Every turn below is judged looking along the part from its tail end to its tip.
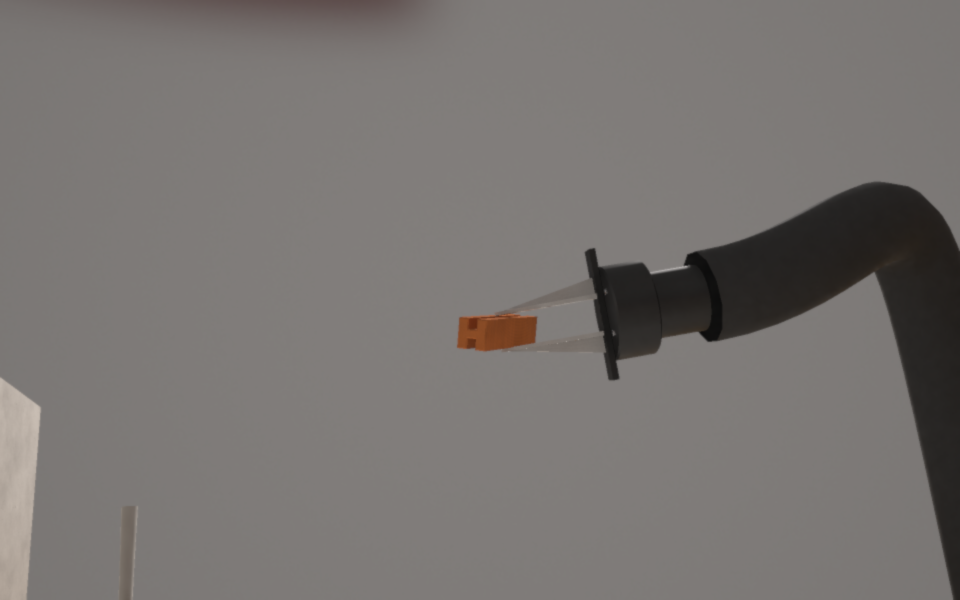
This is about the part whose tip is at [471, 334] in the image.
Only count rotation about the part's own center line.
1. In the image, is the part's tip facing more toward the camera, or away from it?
toward

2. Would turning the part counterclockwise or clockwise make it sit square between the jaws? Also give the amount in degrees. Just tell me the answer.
16 deg clockwise
